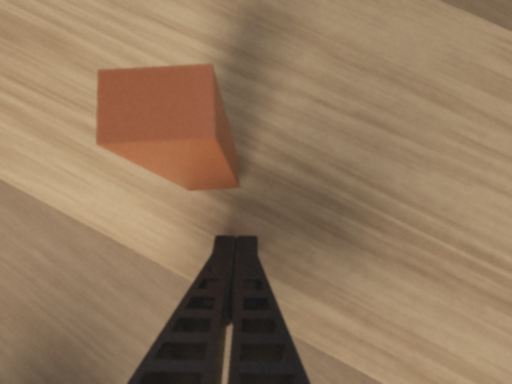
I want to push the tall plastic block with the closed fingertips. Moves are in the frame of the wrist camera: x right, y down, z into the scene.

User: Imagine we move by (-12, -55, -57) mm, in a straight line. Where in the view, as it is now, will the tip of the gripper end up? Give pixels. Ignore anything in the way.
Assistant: (180, 92)

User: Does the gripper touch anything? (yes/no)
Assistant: yes
